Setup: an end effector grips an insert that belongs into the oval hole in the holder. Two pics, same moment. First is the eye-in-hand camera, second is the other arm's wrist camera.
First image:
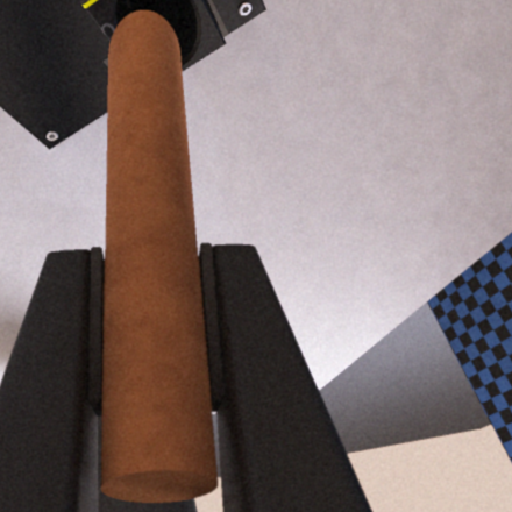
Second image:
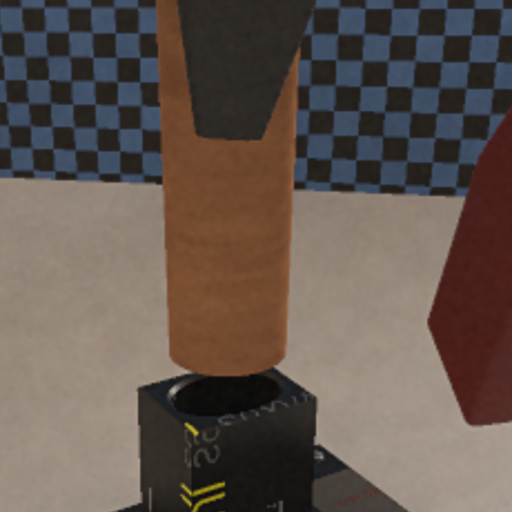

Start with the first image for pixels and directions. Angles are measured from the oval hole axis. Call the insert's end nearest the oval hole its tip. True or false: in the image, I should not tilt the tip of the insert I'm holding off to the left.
False
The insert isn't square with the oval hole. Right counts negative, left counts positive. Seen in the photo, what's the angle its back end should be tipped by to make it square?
-9°
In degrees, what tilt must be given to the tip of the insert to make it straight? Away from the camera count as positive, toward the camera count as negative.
-3°
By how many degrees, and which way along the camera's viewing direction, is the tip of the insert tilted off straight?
3° away from the camera
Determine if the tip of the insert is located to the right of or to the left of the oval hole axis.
Left
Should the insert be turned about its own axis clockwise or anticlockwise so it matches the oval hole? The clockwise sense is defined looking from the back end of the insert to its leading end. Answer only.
Anticlockwise
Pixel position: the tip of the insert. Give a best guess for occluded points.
[144, 62]
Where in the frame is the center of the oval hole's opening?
[158, 25]
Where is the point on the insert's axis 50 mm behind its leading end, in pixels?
[151, 259]
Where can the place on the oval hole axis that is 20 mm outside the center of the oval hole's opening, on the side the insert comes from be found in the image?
[179, 85]
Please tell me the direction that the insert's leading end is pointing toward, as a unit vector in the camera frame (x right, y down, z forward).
[-0.03, -0.87, 0.49]
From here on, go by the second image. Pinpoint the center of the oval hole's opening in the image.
[226, 391]
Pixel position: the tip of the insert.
[227, 351]
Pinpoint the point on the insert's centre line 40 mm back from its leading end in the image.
[228, 160]
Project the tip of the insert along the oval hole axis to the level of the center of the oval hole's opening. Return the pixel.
[227, 404]
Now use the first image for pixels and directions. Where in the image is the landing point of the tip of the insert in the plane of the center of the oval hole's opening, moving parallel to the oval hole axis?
[134, 28]
